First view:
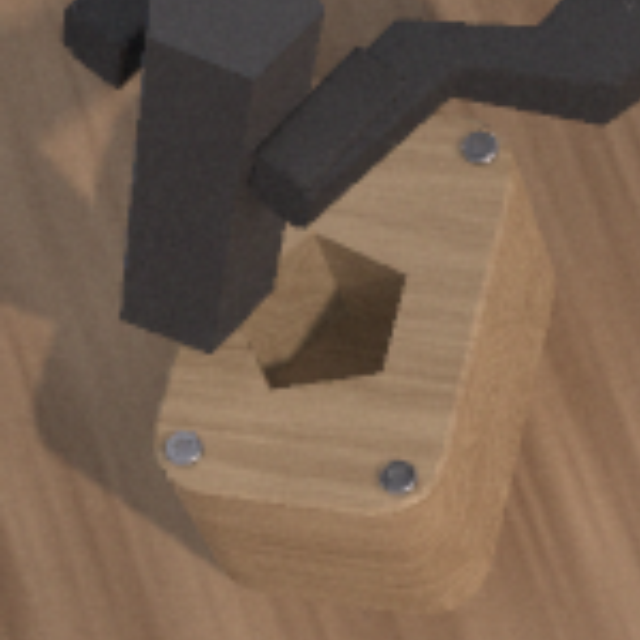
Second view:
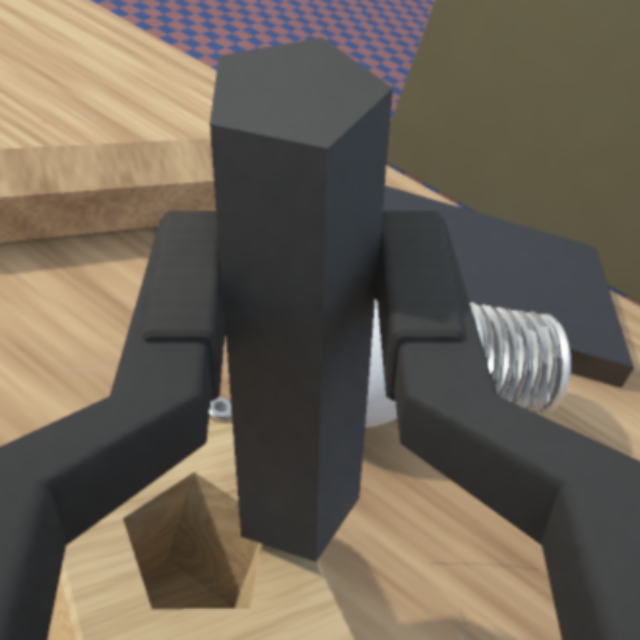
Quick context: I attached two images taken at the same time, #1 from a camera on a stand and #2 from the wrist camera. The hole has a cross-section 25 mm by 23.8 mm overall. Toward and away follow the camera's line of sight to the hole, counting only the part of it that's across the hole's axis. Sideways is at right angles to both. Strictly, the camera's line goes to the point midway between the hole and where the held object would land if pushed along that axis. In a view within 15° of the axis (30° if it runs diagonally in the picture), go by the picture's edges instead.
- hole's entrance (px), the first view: (319, 313)
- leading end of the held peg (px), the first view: (191, 282)
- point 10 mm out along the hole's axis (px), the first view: (304, 281)
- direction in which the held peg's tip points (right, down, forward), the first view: [-0.30, 0.33, 0.89]
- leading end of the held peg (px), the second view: (295, 498)
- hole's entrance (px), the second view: (198, 542)
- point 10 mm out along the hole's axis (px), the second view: (210, 504)
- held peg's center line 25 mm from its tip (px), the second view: (294, 413)
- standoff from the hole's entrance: 4.6 mm
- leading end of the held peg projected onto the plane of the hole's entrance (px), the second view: (288, 514)
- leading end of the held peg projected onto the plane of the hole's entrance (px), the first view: (198, 296)

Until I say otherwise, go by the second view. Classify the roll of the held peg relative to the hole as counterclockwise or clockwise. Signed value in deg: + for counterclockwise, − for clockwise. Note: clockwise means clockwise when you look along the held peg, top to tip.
-26

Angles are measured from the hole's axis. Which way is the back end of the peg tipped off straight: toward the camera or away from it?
The back end is tipped toward the camera.

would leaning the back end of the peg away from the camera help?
yes

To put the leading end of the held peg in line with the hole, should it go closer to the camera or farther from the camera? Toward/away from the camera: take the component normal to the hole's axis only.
closer

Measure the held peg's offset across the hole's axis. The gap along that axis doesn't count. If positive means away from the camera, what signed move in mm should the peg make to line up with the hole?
-11.7 mm
